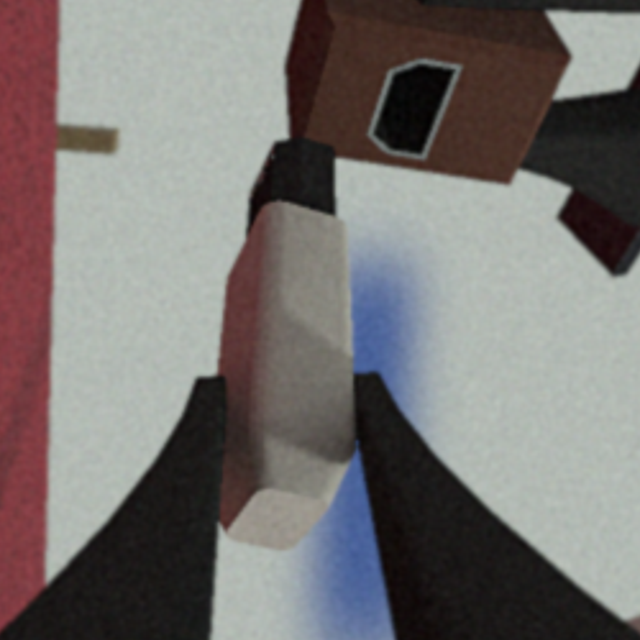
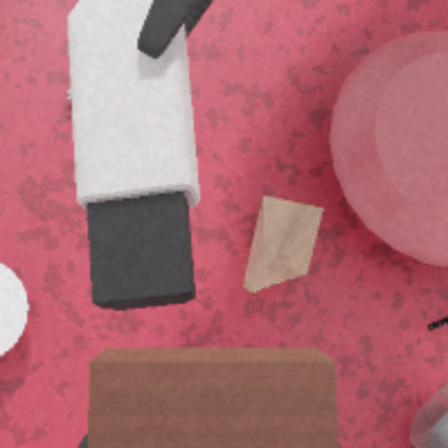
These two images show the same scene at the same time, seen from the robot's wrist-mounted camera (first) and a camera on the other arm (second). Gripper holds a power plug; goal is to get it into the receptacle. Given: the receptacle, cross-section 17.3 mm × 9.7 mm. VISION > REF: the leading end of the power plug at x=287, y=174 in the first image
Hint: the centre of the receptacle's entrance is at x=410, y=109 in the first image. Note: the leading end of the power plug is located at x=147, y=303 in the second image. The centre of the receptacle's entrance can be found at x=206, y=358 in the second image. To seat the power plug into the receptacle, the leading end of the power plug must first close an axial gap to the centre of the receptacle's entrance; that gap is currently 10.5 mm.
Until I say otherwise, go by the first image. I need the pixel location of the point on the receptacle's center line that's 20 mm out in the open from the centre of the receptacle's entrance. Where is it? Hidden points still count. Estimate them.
x=430, y=181
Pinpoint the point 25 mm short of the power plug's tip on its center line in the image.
x=283, y=292
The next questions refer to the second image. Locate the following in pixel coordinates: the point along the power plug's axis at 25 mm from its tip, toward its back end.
x=137, y=164
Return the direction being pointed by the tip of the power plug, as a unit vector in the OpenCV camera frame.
[0.08, 0.98, -0.20]
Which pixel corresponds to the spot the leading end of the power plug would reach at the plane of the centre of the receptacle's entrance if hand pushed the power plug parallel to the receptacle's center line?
x=146, y=365
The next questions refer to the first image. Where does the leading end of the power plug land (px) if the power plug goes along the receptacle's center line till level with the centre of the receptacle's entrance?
x=285, y=137
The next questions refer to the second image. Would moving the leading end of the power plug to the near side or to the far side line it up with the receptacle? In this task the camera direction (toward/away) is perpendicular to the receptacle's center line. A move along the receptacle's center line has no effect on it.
near side
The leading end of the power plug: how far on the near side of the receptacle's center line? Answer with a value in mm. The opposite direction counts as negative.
-19.5
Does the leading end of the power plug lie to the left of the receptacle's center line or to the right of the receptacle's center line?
left
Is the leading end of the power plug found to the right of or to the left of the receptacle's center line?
left
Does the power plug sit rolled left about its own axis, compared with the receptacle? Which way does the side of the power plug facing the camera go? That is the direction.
yes
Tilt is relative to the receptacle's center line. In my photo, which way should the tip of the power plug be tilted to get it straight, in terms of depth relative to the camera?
Away from the camera
